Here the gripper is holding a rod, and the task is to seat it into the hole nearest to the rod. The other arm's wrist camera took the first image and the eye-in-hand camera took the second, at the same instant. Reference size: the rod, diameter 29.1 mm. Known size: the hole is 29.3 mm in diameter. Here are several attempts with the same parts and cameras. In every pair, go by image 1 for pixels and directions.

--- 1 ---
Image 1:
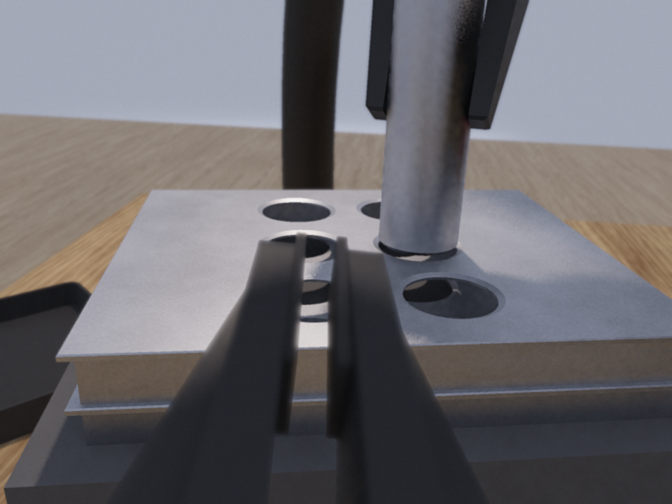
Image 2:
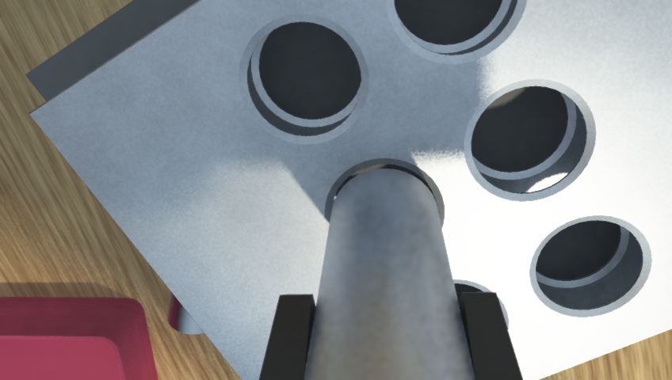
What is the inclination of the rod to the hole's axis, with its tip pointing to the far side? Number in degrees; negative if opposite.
-1
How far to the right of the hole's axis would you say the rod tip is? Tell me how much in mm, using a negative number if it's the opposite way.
0.0
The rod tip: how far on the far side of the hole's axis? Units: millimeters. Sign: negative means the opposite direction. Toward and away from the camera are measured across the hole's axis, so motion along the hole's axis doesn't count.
0.0
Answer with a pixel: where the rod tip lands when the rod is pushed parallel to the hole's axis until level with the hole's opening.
(417, 244)

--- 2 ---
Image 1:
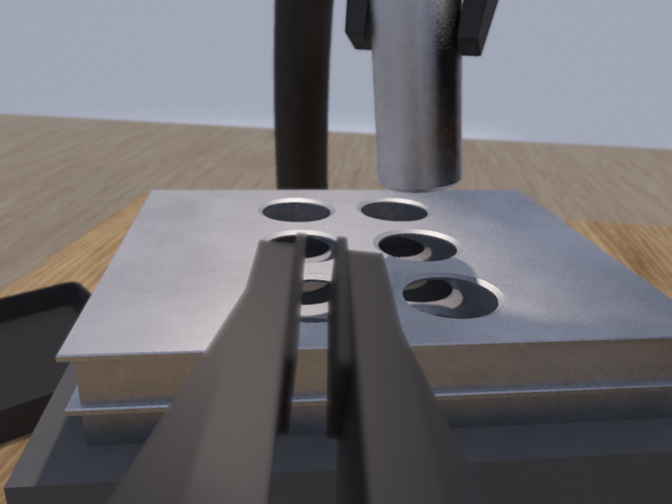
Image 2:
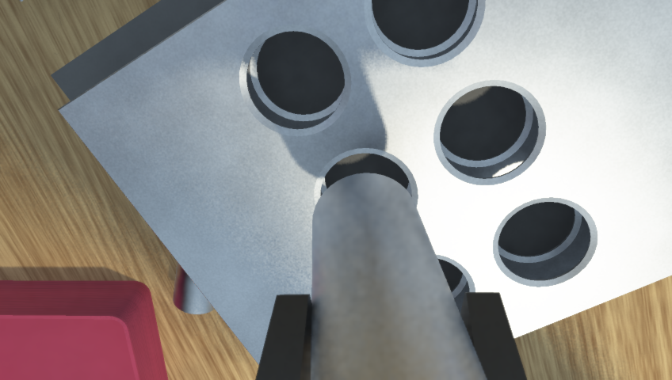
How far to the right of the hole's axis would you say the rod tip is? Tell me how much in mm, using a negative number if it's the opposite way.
-1.1
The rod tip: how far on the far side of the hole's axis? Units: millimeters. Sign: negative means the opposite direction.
-4.0
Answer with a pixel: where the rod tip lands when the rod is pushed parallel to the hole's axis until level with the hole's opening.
(414, 247)

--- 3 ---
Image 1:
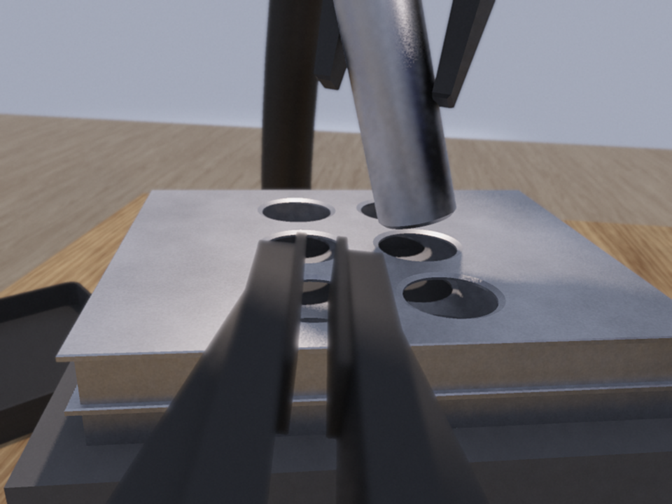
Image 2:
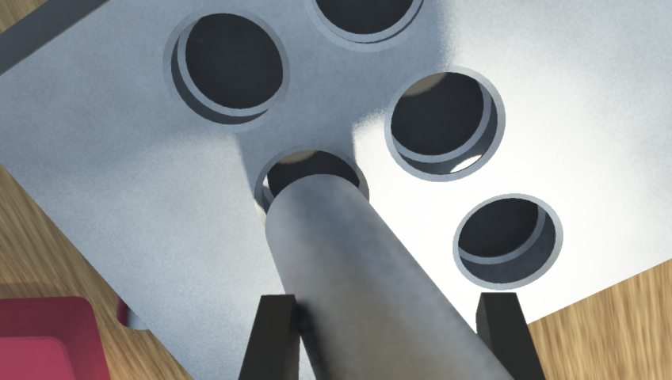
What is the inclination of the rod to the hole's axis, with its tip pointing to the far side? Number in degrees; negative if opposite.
-3
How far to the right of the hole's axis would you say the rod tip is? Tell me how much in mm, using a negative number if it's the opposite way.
-0.7
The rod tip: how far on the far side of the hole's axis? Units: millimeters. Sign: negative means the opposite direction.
2.9
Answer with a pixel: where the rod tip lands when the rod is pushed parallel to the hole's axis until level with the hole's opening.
(415, 241)

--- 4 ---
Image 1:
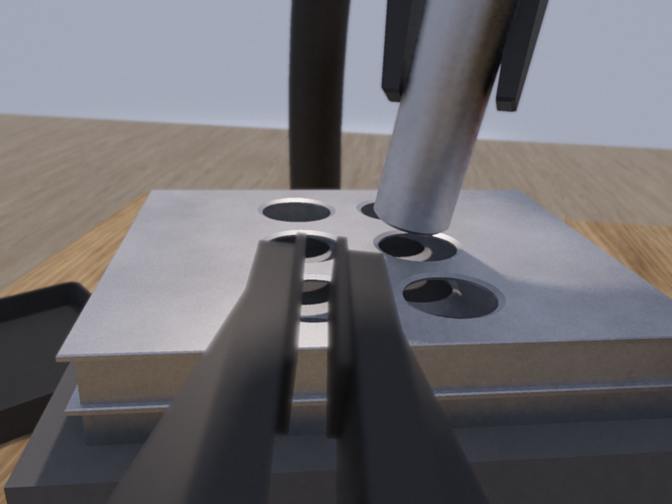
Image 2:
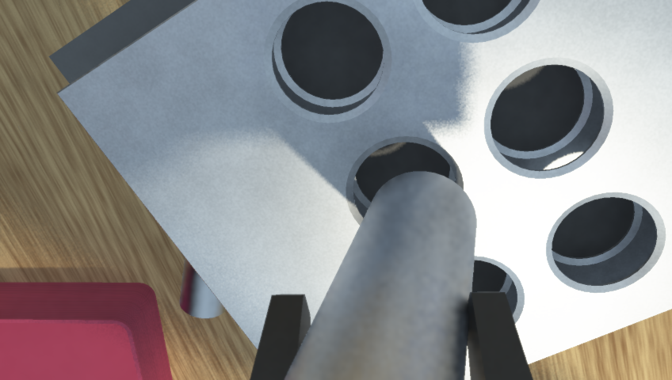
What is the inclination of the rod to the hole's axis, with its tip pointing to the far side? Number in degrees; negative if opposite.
3
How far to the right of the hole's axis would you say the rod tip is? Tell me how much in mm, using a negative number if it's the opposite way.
-3.5
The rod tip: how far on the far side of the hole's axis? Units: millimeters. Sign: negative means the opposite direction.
5.6
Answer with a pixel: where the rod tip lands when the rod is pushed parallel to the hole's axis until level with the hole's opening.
(408, 238)
